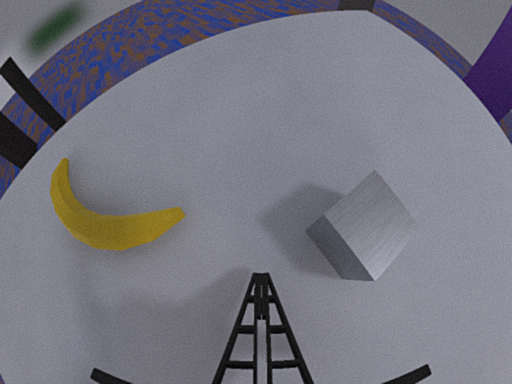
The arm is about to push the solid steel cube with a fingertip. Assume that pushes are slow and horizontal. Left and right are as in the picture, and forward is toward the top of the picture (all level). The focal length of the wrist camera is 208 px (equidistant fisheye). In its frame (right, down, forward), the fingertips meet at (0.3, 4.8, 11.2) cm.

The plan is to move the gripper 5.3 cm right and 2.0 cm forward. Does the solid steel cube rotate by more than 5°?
No

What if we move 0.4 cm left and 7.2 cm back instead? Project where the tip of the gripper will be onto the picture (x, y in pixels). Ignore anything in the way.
(254, 383)

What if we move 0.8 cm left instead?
(246, 275)
